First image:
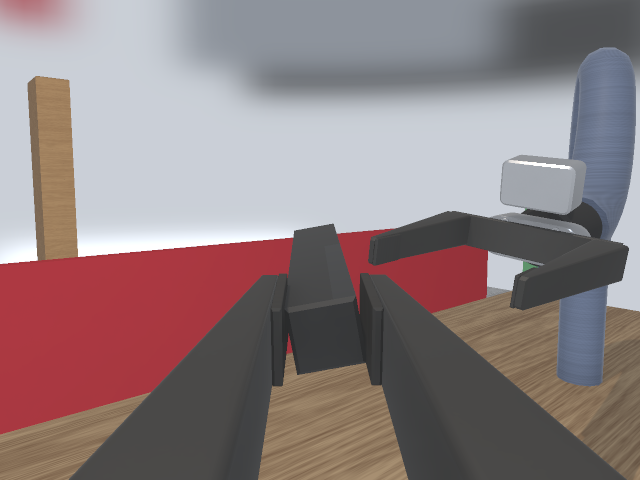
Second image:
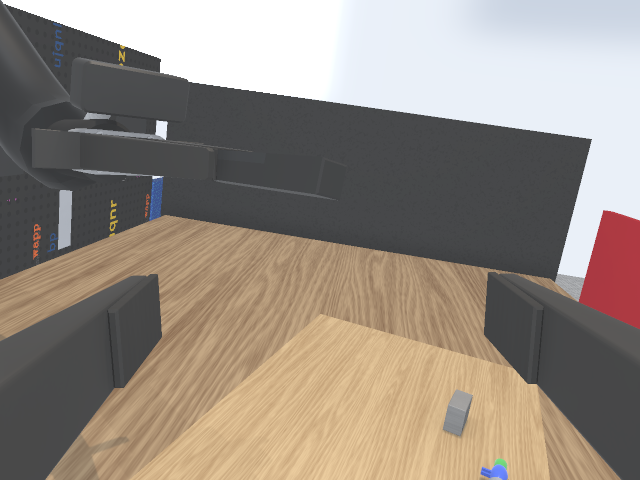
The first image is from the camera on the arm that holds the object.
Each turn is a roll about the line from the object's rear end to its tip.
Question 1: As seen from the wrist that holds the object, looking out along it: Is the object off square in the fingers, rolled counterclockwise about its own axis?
Yes

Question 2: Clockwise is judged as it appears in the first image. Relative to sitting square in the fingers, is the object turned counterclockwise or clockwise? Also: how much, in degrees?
10° counterclockwise
